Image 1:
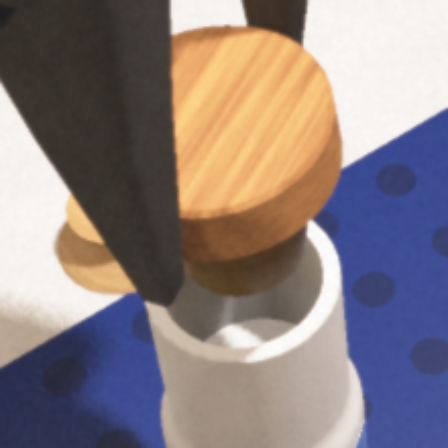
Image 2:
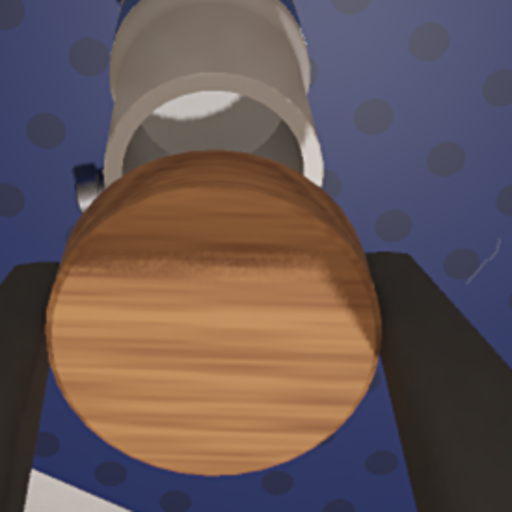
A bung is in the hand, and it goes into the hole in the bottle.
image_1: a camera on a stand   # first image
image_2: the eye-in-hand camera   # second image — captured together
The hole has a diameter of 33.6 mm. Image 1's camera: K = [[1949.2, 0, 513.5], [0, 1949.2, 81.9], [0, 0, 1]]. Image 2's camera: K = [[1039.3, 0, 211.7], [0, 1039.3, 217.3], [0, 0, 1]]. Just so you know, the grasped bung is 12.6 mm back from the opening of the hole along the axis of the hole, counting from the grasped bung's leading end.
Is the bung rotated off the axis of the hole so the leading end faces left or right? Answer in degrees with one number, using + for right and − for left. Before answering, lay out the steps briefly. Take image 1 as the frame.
Leading end at (244, 245)
30 mm back along its center line: (219, 152)
If it were straight, that would be at (230, 152)
The difference has a component of 10.9 px left
At about 5.35 px/mm, that's 10.9 / 5.35 = 2.0 mm
Its tail end leans asin(2.0 / 30) = 4° that way, so its leading end points right
Answer: 4
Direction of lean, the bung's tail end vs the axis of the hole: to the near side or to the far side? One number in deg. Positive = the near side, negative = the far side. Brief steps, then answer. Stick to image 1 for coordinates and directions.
If it were straight, the bung would be seen about 36° from end-on
It's seen about 37° from end-on
Its tail end leans 37 - 36 = 1° to the far side, so its leading end points to the near side
Answer: -1
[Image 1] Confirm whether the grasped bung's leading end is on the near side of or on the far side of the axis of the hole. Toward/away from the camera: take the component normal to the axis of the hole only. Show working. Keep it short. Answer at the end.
Image 1: leading end at (244, 245), hole at (242, 278)
Image 2: leading end at (214, 218), hole at (213, 176)
Let g be the gap along the axis, d the offset away from image 1's camera, and s the offset to the right in image 1
s ≈ 1.5 mm
In image 1 it looks 6.5 mm out along the axis: 0.58 g + 0.82 d = 6.5
In image 2 it looks 7.2 mm out along the axis: 0.44 g - 0.46 d + 0.77 s = 7.2
Solving: g = 12.7 mm, d = -1.0 mm
Answer: near side
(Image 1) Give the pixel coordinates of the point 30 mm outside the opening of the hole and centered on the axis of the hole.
(228, 190)
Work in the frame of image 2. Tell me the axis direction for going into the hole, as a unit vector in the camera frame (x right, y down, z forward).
[-0.02, -0.48, 0.88]
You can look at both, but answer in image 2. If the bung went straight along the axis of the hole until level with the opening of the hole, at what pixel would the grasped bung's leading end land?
(213, 185)
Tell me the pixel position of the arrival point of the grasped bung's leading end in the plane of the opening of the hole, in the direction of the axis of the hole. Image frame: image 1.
(250, 281)
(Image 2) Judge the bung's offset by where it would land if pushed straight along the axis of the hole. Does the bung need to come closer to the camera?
Yes.
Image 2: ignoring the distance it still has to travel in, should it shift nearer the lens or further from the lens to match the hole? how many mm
nearer the lens, 1.7 mm
